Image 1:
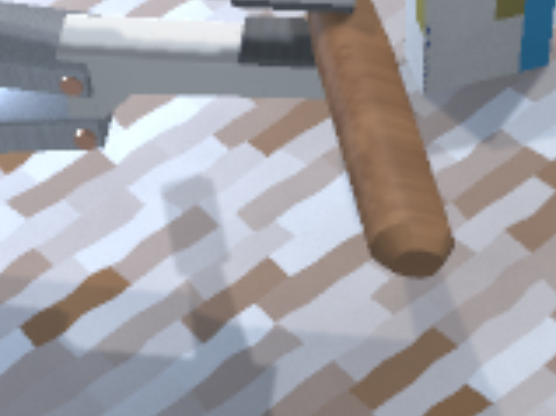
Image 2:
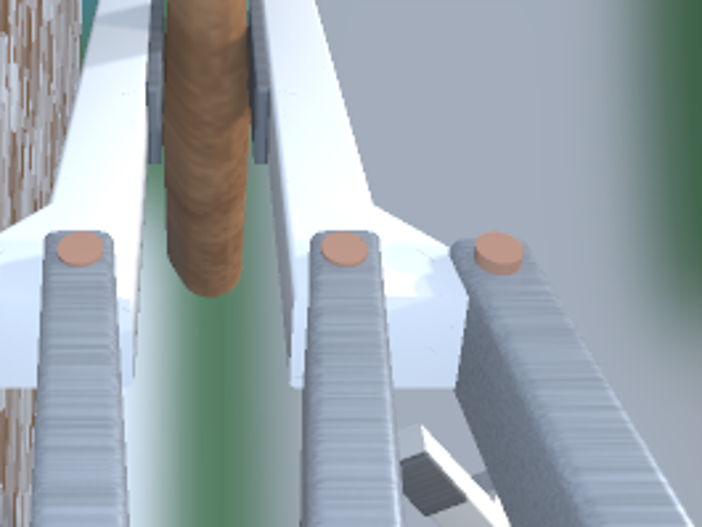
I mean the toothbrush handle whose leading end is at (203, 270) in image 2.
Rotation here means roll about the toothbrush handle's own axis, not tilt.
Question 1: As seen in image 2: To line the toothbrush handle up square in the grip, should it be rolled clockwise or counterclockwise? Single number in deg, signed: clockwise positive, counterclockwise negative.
29.6
